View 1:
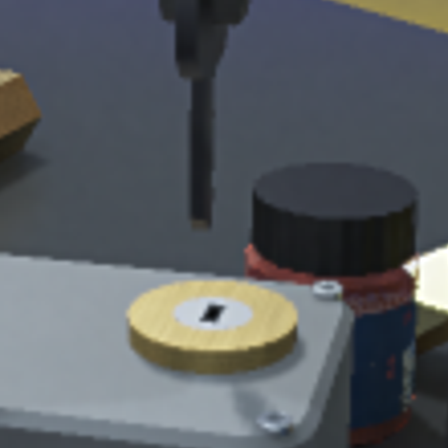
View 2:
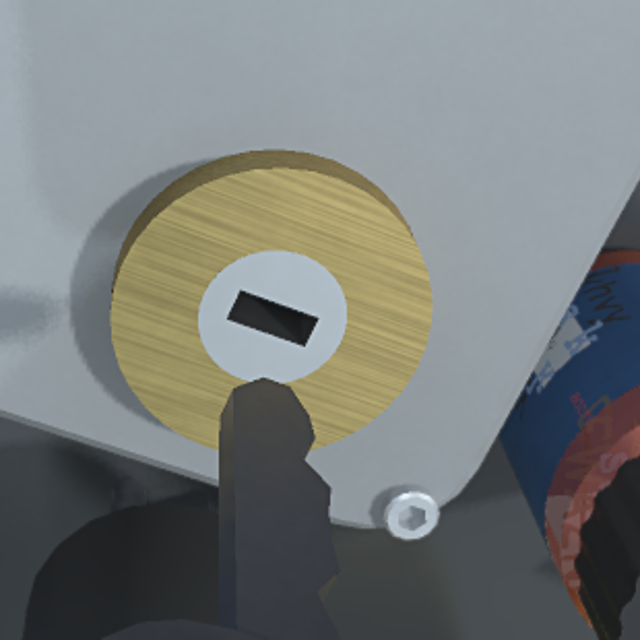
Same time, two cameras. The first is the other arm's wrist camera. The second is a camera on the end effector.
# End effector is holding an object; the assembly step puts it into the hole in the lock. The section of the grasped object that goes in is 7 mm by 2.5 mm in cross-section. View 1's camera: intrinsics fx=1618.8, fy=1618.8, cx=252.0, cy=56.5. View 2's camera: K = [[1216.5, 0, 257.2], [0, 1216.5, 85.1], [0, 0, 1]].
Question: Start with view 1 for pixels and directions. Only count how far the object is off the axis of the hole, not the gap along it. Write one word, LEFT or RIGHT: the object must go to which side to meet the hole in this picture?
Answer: RIGHT
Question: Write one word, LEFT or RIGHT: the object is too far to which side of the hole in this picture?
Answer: LEFT
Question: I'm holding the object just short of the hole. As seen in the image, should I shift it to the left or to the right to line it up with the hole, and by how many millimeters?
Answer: To the right, 2.1 mm
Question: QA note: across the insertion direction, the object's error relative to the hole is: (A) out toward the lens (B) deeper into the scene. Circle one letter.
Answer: A
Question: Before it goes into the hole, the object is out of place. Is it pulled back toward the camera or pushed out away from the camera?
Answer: Pulled back
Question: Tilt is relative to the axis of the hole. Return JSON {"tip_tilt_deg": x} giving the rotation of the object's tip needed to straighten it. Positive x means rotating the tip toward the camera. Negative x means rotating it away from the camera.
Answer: {"tip_tilt_deg": 3}
